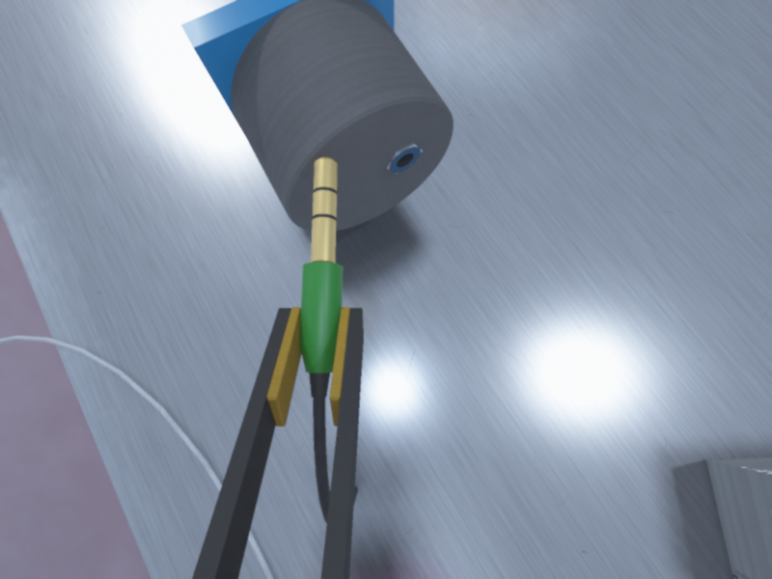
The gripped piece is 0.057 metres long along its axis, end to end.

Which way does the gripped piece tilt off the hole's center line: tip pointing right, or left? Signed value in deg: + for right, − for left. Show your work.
Tip at (326, 161)
50 mm back along its center line: (320, 343)
If it were straight, that would be at (417, 316)
The difference has a component of 95.6 px left
At about 3.9 px/mm, that's 95.6 / 3.9 = 24.5 mm
Its tail end leans asin(24.5 / 50) = 29° that way, so its tip points right
=> +29
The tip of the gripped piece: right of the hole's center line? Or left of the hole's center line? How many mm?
20.5 mm left
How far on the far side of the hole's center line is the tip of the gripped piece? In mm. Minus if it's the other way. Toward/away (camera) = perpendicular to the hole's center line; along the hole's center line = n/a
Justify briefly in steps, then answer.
Tip at (326, 161), hole at (405, 160)
Gap along the axis ≈ 2.2 mm
Pushed straight in, it lands at (322, 155)
Its miss has a component of 50.2 px toward the camera
Scale that way ≈ 1.69 px/mm
Offset = 50.2 / 1.69 = 29.7 mm
=> -29.7
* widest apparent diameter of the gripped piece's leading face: 16 px
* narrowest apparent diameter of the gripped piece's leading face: 8 px
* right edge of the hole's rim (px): (413, 154)
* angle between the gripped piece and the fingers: 40°
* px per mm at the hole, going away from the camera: 1.4
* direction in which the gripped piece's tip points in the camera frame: [0.00, -0.98, 0.18]
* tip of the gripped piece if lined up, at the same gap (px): (408, 165)
